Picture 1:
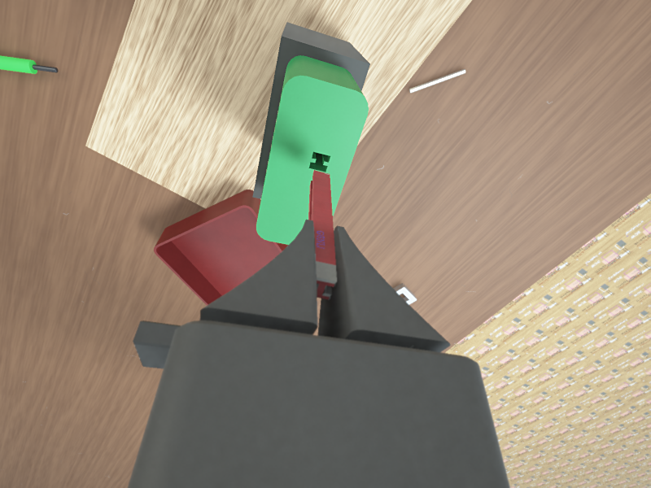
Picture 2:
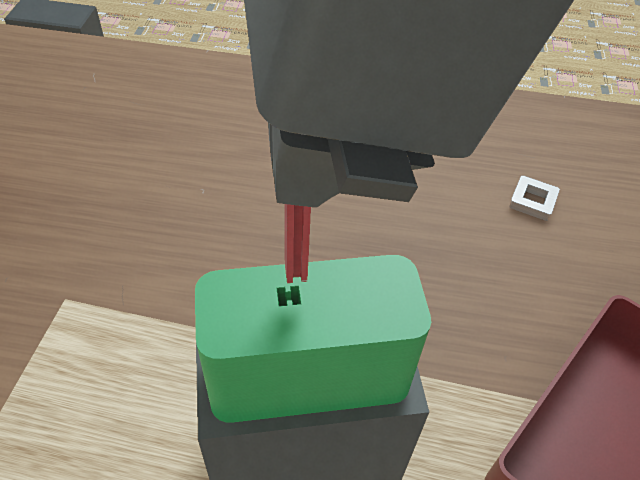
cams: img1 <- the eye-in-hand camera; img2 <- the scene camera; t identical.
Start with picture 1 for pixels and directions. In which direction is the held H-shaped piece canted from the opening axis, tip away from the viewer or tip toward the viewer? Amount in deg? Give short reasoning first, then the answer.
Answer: Tip at [319, 178]
50 mm back along its center line: [320, 236]
If it were straight, that would be at [326, 237]
The difference has a component of 2.0 px toward the viewer
At about 2.2 px/mm, that's 2.0 / 2.2 = 0.9 mm
Its back end leans asin(0.9 / 50) = 1° that way, so its tip points away from the viewer
So: Away, 1°

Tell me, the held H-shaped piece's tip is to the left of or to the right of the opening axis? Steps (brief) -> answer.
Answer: Tip at [319, 178], opening at [319, 162]
Gap along the axis ≈ 13.8 mm
Pushed straight in, it lands at [318, 167]
Its miss has a component of 1.6 px to the left
Scale that way ≈ 1.93 px/mm
Offset = 1.6 / 1.93 = 0.8 mm
So: Left

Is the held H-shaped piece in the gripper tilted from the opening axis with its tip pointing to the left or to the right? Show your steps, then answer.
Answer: Tip at [319, 178]
50 mm back along its center line: [320, 236]
If it were straight, that would be at [326, 237]
The difference has a component of 5.6 px to the left
At about 2.69 px/mm, that's 5.6 / 2.69 = 2.1 mm
Its back end leans asin(2.1 / 50) = 2° that way, so its tip points to the right
So: Right

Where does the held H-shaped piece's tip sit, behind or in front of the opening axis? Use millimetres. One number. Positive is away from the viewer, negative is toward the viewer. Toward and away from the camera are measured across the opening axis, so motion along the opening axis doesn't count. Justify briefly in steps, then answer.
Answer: Picture 1: tip at [319, 178], opening at [319, 162]
Picture 2: tip at [296, 274], opening at [288, 295]
Let g be the gap along the axis, d the offset away from picture 1's camera, and s the offset to the right in picture 1
s ≈ -0.8 mm
In picture 1 it looks 7.9 mm out along the axis: 0.39 g + 0.92 d + 0.01 s = 7.9
In picture 2 it looks 8.1 mm out along the axis: 0.56 g + 0.38 d + 0.74 s = 8.1
Solving: g = 13.6 mm, d = 2.8 mm
So: 2.8

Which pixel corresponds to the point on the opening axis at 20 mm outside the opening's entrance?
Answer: [321, 179]

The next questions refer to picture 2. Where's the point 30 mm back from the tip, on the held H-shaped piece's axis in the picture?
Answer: [297, 227]

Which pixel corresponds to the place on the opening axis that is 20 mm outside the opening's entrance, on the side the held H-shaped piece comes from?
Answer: [288, 266]

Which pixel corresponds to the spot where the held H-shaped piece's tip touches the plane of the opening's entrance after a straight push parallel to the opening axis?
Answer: [295, 294]

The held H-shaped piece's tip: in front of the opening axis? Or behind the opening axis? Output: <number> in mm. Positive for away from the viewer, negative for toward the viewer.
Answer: 0.5
